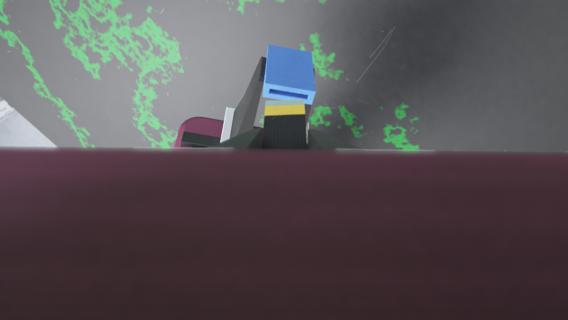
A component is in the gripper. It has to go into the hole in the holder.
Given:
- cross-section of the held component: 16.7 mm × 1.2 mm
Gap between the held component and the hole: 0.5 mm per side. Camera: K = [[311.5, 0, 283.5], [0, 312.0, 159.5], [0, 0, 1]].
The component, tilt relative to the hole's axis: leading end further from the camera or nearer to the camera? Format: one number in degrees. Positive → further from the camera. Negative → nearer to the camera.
0
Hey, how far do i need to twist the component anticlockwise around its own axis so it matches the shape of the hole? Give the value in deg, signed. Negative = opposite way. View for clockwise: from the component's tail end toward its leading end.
-14
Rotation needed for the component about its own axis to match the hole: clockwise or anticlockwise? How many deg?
Clockwise, 14 deg
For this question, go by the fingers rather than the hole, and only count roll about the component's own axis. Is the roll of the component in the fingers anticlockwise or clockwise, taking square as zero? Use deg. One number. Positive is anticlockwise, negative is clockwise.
3
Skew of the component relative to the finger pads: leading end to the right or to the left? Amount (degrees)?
0 deg
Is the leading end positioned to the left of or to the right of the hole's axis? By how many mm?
Left, 1.8 mm
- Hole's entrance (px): (289, 94)
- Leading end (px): (284, 101)
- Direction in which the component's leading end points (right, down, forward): [0.01, -0.73, 0.69]
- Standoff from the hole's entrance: 6.4 mm
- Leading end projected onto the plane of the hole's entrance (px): (285, 92)
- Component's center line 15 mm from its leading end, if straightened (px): (284, 123)
